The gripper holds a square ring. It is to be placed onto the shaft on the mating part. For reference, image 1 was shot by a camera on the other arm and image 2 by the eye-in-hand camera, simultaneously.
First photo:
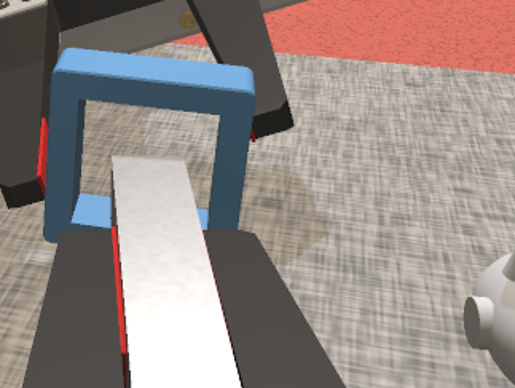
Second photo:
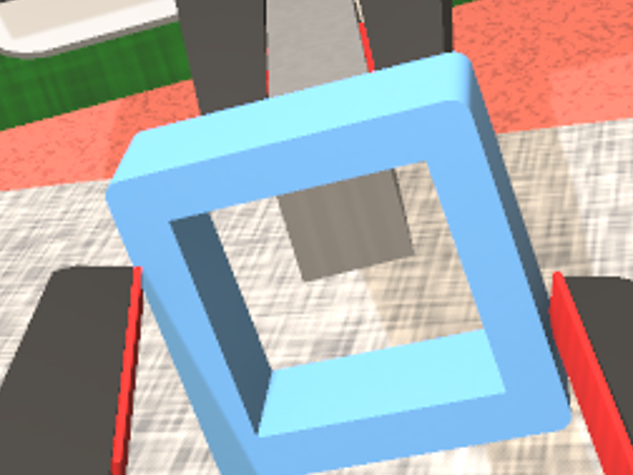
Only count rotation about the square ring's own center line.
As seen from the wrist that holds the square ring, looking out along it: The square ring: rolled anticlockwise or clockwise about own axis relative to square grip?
anticlockwise
